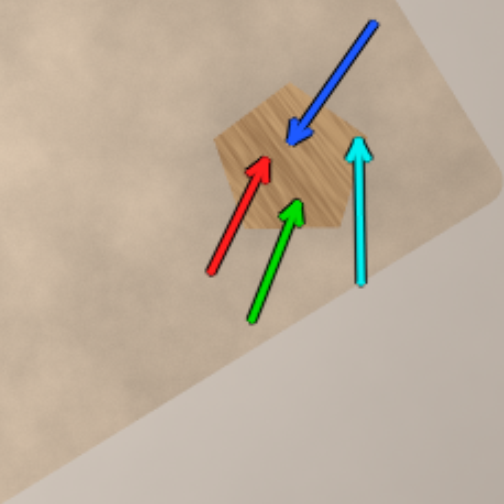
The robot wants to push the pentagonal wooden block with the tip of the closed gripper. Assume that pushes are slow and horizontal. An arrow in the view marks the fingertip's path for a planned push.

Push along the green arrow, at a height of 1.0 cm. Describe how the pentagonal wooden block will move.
It slides, and turns counterclockwise by about 10° (seen from above).
